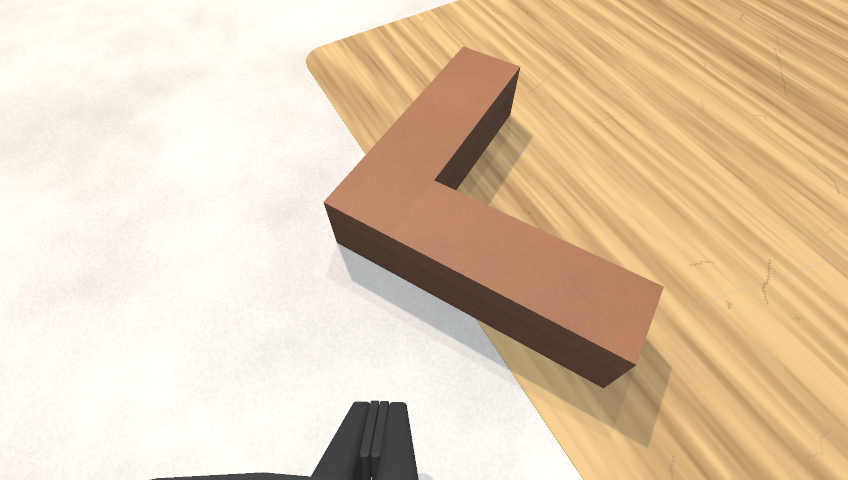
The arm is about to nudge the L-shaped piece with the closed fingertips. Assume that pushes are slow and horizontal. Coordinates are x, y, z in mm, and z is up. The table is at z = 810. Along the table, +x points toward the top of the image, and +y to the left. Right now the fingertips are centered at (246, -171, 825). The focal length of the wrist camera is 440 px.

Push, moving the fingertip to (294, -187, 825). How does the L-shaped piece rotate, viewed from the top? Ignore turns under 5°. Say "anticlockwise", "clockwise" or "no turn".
no turn
